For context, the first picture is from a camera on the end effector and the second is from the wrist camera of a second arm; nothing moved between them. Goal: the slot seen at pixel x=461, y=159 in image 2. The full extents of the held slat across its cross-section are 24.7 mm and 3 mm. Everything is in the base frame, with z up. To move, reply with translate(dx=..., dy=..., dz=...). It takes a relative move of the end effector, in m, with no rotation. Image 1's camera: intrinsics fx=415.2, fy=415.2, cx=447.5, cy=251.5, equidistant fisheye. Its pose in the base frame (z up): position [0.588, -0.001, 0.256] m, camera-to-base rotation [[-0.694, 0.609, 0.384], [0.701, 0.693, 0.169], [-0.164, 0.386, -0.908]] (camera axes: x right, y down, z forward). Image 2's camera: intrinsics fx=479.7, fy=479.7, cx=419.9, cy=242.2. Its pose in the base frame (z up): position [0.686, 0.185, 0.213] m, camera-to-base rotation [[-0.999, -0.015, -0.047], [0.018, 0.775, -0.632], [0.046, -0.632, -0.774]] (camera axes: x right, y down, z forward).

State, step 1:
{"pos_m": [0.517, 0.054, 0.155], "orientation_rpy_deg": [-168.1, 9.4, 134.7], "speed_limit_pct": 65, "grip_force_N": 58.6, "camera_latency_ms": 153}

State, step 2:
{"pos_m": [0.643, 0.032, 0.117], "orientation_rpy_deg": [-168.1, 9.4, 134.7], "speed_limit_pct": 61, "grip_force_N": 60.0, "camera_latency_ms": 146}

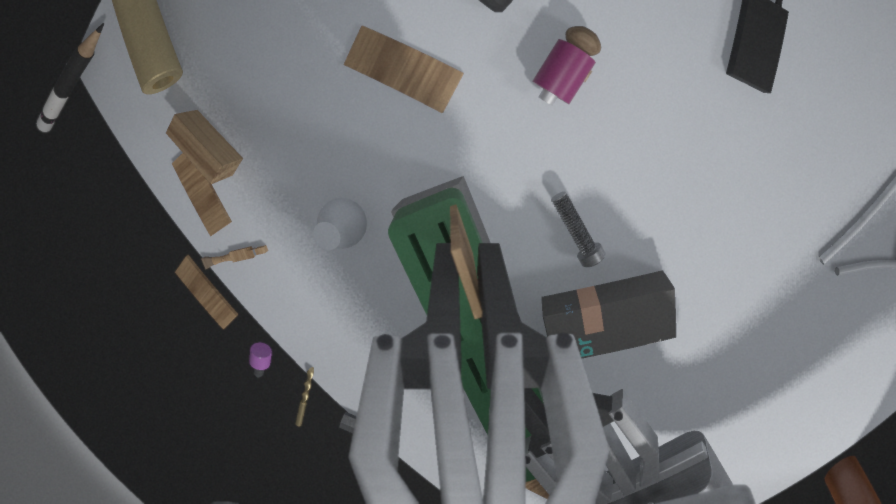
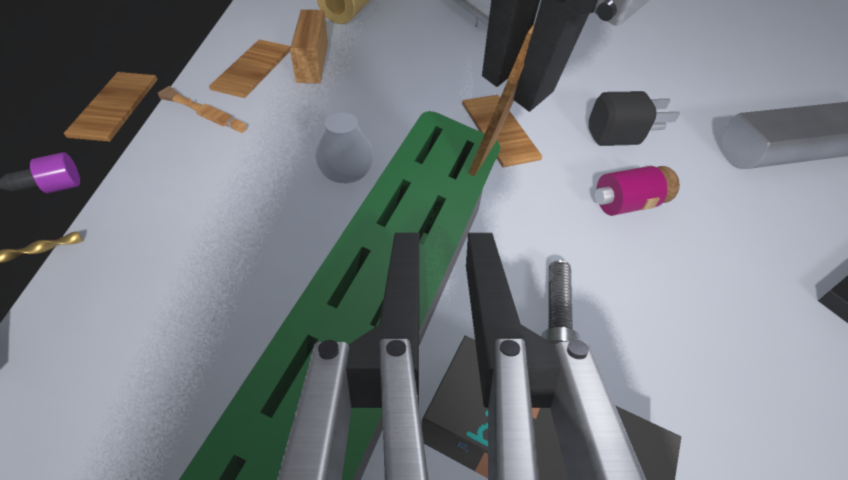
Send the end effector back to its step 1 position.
translate(dx=-0.126, dy=0.022, dz=0.038)

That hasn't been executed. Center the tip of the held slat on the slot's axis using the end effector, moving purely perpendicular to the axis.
translate(dx=0.009, dy=0.002, dz=0.001)

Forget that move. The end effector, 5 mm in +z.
translate(dx=0.000, dy=0.000, dz=0.005)
